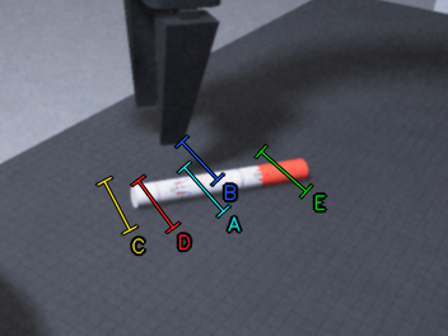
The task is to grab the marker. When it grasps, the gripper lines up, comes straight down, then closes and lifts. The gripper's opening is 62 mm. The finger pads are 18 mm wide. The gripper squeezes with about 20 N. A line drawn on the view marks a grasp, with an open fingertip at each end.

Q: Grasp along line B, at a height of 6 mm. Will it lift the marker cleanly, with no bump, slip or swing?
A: No.
